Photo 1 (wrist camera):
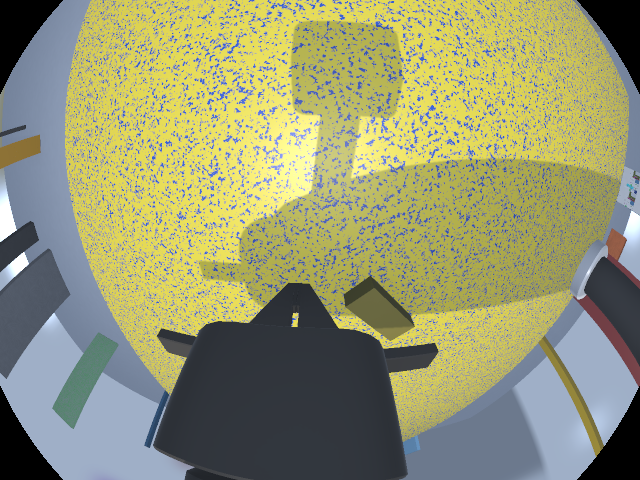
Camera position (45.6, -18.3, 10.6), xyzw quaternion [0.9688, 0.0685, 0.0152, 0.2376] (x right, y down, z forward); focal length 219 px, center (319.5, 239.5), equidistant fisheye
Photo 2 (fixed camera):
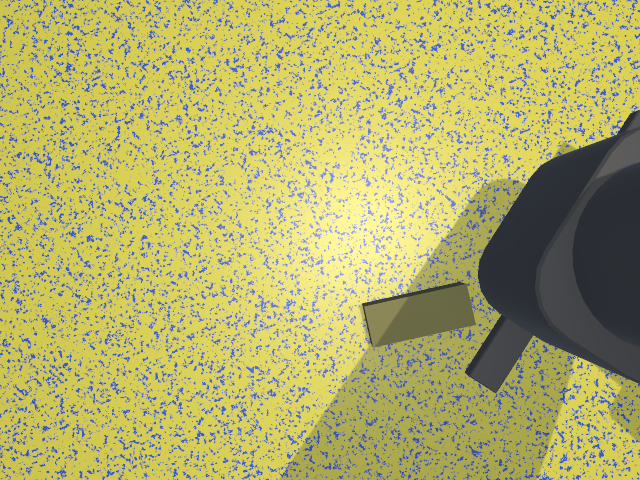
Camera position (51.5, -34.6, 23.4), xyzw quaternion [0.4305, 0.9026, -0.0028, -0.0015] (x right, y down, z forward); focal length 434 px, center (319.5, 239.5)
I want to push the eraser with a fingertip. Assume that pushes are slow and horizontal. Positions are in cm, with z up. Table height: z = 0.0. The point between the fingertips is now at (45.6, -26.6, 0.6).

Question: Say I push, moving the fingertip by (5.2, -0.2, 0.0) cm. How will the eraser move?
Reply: It slides, and turns clockwise by about 25° (seen from above).

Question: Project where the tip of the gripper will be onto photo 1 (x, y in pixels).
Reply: (381, 295)

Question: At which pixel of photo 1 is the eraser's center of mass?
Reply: (381, 312)
